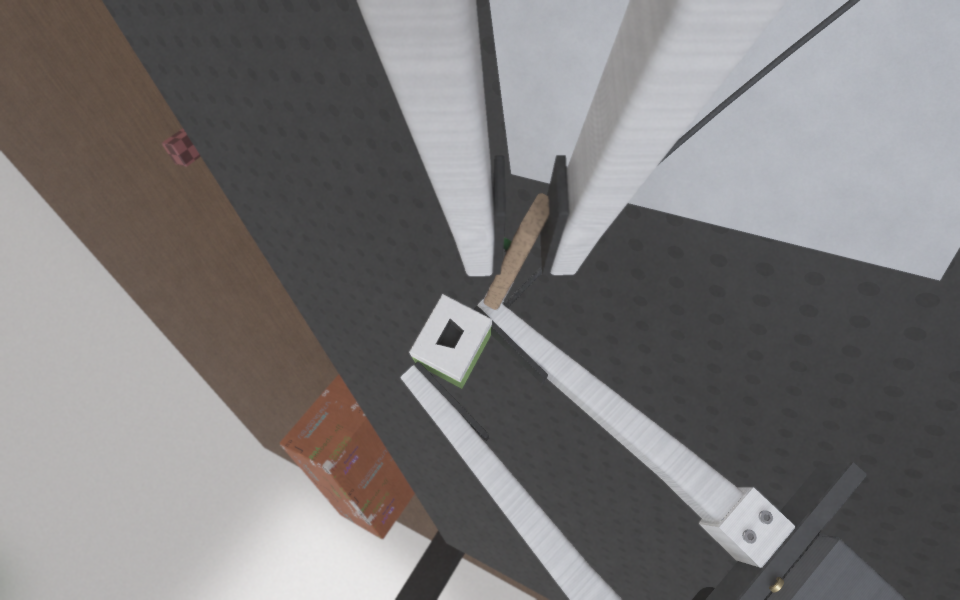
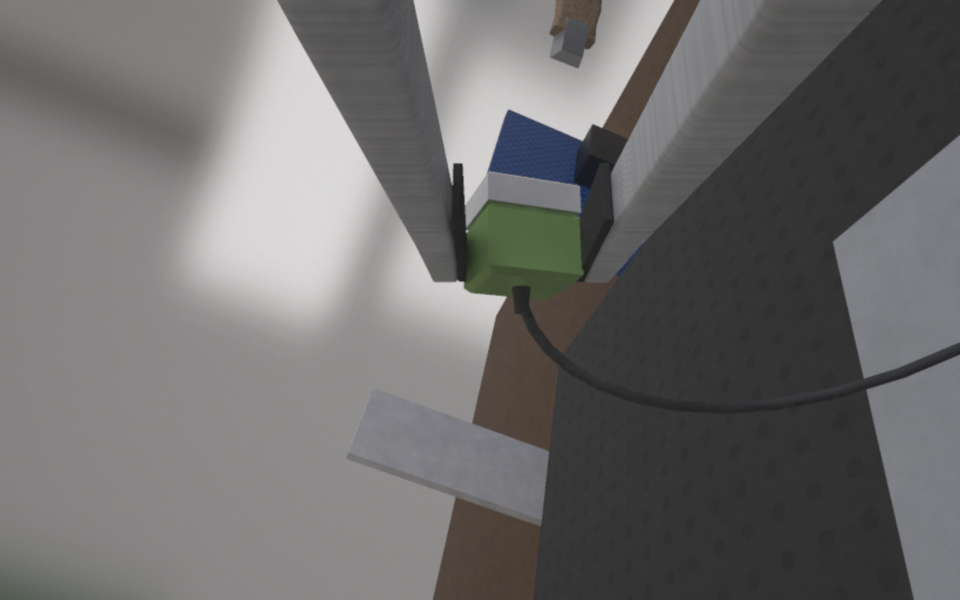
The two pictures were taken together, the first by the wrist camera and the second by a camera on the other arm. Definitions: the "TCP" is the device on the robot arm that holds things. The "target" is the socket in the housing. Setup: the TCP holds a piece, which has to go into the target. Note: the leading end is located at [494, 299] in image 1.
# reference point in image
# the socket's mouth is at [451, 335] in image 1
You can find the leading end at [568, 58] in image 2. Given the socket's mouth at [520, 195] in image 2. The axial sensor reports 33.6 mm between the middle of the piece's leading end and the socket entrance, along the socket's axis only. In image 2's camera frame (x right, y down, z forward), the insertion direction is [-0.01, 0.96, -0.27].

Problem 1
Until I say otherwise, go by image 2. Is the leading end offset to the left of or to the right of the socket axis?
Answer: right
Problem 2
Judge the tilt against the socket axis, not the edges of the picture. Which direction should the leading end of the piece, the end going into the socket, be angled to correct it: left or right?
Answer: right
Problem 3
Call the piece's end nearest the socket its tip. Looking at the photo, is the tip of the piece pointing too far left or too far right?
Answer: It's pointing too far left.
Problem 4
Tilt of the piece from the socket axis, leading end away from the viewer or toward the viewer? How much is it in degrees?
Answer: away, 1°
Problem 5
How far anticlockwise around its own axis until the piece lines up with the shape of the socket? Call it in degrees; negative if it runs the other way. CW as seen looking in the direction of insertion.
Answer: 0
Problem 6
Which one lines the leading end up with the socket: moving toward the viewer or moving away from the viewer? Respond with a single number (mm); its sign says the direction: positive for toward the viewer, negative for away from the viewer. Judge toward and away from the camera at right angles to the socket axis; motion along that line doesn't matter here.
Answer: -6.5
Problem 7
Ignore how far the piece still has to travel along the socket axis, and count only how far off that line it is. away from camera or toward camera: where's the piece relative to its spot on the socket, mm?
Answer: toward camera, 6.5 mm
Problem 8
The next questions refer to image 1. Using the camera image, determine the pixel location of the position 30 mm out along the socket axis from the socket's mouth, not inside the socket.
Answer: [445, 311]
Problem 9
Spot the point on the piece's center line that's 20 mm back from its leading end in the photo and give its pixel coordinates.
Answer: [509, 268]
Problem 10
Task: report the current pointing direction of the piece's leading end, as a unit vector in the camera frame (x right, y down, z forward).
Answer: [-0.17, 0.38, 0.91]
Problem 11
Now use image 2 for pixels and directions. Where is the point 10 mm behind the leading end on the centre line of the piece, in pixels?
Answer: [574, 24]
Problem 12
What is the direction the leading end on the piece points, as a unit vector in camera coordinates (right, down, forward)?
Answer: [-0.21, 0.95, -0.22]
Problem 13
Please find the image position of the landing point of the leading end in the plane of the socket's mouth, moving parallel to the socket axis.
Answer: [572, 180]
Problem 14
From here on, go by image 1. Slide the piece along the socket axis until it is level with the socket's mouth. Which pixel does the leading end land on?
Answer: [492, 327]
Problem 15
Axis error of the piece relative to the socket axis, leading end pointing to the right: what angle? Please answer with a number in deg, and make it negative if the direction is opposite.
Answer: -10
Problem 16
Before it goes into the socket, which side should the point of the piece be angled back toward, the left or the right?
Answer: It should be angled back toward the right.
